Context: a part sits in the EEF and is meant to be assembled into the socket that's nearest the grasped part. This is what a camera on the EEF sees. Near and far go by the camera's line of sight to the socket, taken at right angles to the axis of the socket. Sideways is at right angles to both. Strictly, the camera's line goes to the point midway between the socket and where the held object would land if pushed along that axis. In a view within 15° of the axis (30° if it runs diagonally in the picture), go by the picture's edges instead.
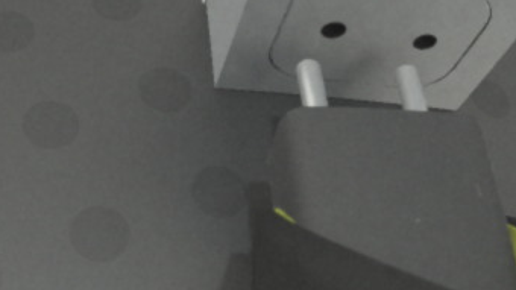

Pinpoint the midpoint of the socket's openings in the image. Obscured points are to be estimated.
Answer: (380, 36)
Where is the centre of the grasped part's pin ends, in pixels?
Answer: (357, 67)
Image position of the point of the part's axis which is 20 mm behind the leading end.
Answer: (378, 161)
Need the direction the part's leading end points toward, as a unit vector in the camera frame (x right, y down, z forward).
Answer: [-0.01, -0.91, 0.41]
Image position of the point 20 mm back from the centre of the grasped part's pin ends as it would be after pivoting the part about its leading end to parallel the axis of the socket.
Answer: (375, 163)
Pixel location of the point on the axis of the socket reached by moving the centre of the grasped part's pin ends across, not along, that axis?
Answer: (387, 63)
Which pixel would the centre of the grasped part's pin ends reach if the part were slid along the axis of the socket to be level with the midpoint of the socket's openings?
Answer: (351, 40)
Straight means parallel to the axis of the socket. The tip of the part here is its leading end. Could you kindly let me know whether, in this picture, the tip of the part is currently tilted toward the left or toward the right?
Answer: The tip is tilted toward the left.
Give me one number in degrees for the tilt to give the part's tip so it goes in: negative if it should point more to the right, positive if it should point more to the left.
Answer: -2°
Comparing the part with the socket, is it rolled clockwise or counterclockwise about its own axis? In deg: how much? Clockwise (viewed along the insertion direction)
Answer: 4 degrees counterclockwise
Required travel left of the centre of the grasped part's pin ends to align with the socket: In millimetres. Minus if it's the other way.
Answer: -5.6
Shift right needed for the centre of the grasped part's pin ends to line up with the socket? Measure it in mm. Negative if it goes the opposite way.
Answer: 5.6
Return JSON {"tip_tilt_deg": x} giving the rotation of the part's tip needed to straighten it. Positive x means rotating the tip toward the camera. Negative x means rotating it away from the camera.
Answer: {"tip_tilt_deg": 2}
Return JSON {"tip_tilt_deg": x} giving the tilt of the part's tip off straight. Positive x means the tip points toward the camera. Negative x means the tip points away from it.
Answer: {"tip_tilt_deg": -2}
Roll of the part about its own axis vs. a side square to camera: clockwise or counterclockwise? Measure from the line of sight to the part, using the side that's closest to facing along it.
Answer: Clockwise
